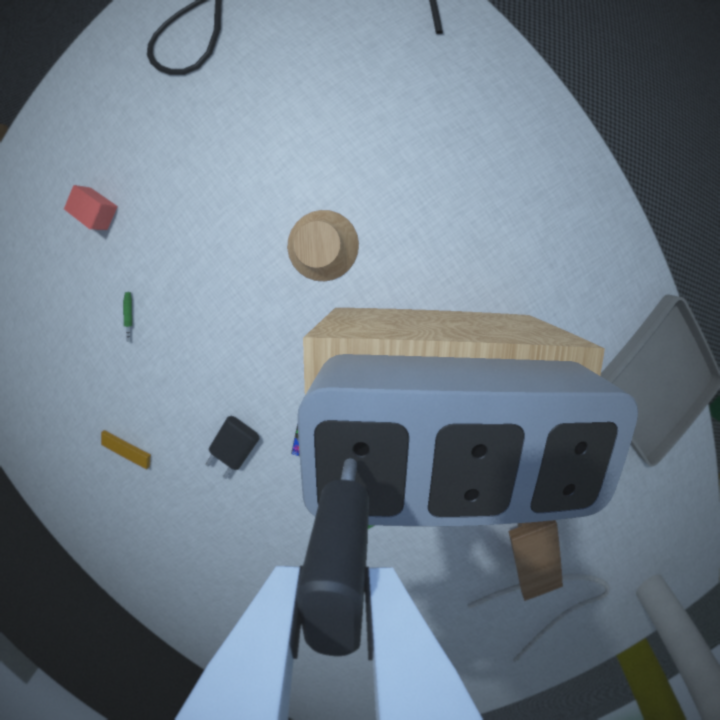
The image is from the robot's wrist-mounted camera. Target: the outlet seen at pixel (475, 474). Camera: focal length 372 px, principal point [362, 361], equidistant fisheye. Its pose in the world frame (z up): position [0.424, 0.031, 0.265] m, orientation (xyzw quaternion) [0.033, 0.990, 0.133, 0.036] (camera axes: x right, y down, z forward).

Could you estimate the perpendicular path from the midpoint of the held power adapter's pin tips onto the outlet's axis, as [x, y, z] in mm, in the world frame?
[-44.6, 2.2, 0.0]
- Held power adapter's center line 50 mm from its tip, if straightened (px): [332, 600]
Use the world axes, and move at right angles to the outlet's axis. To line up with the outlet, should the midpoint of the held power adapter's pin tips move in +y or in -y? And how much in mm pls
+y, 2 mm
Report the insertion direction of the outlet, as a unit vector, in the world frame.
[0.00, 0.00, -1.00]
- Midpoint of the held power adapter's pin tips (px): [350, 486]
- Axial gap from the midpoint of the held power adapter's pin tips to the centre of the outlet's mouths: 6 mm
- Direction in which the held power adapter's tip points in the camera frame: [0.06, -0.29, 0.96]
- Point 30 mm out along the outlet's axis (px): [495, 527]
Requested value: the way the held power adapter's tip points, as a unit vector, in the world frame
[0.00, -0.02, -1.00]
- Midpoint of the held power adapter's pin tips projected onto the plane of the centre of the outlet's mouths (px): [352, 476]
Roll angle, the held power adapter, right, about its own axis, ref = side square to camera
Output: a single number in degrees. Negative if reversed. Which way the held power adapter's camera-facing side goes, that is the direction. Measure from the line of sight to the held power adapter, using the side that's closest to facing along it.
-7
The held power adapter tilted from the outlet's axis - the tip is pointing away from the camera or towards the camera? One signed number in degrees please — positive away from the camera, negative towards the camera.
-1
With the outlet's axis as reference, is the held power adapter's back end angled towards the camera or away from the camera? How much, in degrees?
Away, 1°
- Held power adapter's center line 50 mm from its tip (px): [333, 603]
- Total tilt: 1°
